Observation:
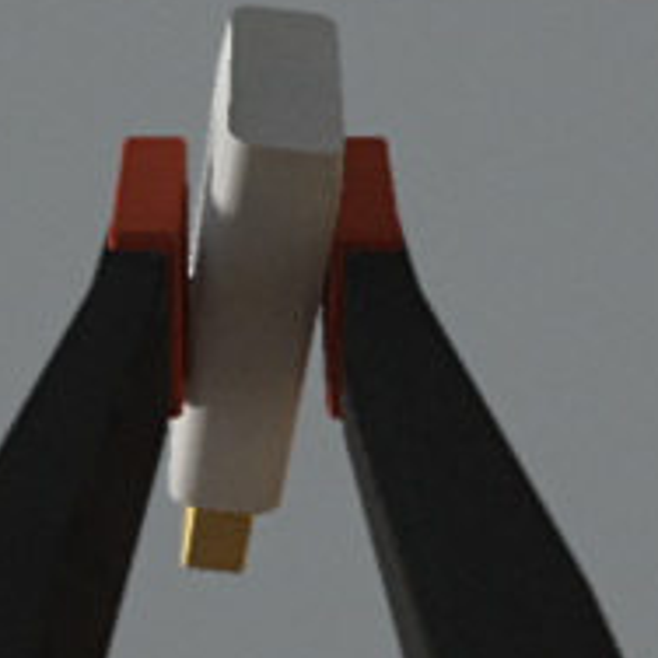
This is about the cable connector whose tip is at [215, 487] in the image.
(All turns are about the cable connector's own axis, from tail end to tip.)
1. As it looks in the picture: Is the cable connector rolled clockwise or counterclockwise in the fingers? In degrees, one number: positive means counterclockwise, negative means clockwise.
0
